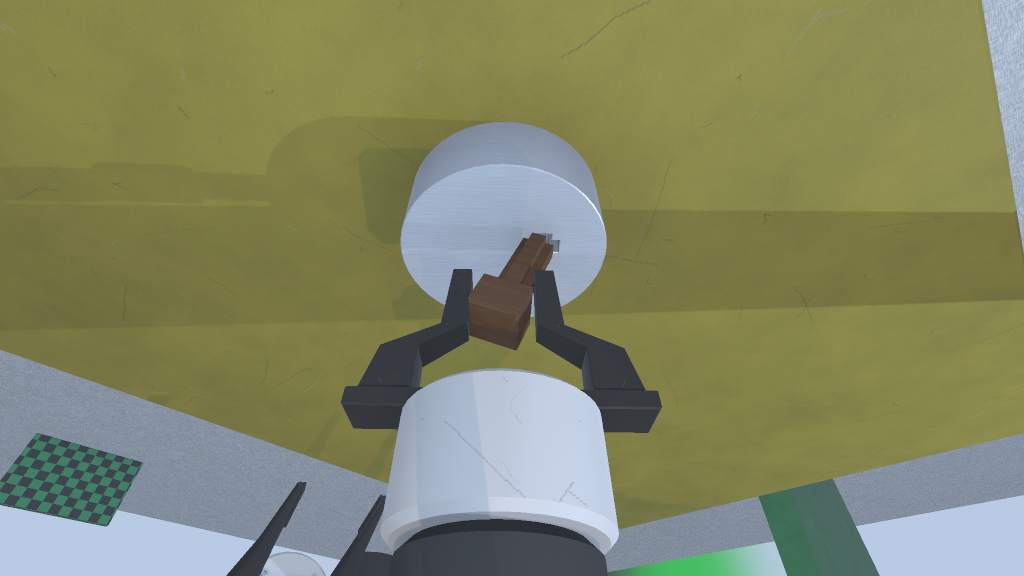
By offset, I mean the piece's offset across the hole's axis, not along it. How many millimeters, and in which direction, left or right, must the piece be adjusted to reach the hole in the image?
1.8 mm, right
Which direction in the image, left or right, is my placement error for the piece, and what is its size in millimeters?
Left, 1.8 mm
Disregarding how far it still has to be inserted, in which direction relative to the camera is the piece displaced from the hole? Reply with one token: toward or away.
toward
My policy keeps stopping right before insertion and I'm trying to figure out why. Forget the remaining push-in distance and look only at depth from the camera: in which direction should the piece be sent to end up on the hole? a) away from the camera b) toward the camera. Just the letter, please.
a
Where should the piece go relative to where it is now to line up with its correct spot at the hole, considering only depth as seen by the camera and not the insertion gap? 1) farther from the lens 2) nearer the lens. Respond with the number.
1
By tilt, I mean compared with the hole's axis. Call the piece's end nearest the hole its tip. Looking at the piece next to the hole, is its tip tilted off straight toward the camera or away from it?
Its tip is tilted off away from the camera.
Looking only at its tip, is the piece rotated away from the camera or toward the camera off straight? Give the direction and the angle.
Away from the camera, 8°
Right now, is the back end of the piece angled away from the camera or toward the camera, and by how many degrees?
Toward the camera, 8 degrees
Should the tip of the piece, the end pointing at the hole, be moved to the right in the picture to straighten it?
No
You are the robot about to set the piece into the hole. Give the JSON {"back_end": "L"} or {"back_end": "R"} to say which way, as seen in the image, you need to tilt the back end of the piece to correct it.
{"back_end": "R"}
